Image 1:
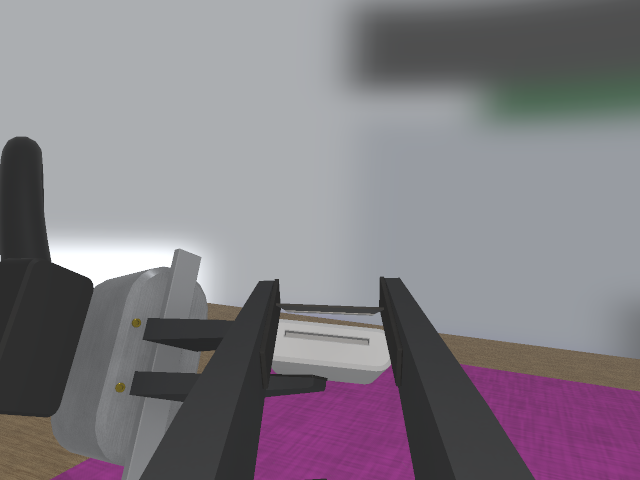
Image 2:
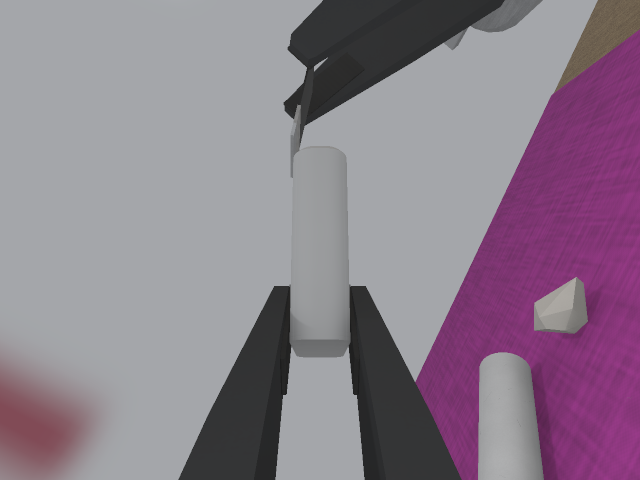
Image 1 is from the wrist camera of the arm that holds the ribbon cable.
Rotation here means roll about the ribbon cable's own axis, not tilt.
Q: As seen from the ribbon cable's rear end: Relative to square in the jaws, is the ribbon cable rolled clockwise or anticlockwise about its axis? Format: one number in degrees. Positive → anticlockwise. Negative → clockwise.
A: -3.5
